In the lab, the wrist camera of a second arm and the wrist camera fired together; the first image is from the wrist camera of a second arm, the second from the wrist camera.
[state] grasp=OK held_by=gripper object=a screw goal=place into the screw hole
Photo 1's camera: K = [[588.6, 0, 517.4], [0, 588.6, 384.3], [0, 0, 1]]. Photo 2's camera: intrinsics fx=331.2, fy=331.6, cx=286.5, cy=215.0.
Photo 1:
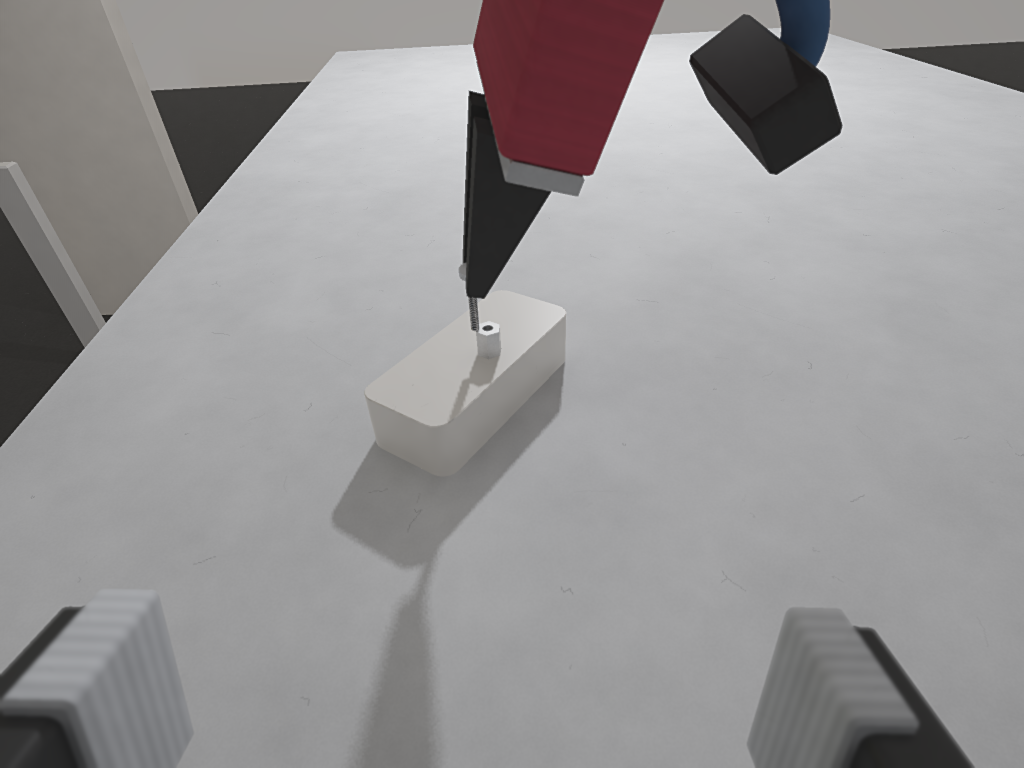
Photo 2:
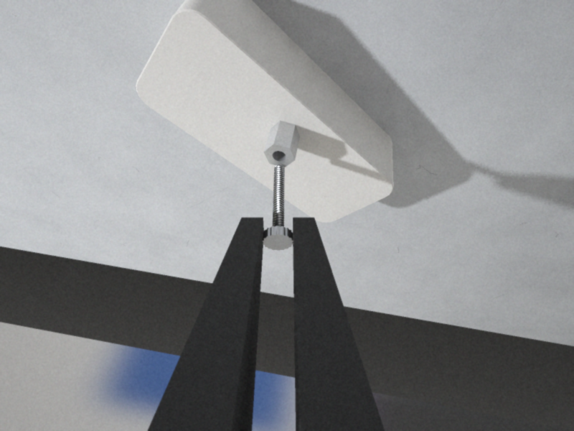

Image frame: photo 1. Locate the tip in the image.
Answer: (475, 328)
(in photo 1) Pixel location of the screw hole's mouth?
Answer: (487, 328)
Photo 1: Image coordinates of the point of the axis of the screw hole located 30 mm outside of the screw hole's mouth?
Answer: (483, 266)
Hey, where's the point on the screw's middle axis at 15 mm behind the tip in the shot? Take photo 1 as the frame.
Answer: (473, 301)
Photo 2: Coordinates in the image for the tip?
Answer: (279, 168)
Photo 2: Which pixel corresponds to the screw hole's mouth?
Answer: (279, 156)
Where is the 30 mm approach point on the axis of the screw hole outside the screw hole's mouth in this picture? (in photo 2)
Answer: (261, 225)
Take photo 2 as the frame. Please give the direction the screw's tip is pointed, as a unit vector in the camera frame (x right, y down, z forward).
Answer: [0.00, -0.81, 0.59]
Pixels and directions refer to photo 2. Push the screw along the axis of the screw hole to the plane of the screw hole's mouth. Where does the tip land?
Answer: (279, 167)
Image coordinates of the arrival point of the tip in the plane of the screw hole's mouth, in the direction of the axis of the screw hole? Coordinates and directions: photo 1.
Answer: (475, 329)
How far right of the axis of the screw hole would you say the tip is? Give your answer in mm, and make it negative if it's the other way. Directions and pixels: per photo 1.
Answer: -5.5
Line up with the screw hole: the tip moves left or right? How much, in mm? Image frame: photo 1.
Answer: Right, 5.5 mm
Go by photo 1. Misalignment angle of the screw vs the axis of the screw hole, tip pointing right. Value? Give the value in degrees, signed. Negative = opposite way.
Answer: -1
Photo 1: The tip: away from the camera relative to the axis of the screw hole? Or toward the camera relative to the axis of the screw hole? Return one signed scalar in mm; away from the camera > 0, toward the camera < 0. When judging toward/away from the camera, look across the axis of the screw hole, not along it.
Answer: -0.2
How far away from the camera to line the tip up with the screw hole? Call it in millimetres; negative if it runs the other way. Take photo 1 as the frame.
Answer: 0.2
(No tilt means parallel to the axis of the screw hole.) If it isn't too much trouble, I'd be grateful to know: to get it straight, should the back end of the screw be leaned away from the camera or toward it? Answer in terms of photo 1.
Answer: Away
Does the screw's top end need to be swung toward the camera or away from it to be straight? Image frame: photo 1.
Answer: The top end needs to be swung away from the camera.
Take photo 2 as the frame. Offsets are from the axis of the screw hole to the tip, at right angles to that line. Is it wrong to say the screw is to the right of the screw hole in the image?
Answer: No
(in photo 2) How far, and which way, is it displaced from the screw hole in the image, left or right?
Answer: 1.0 mm right
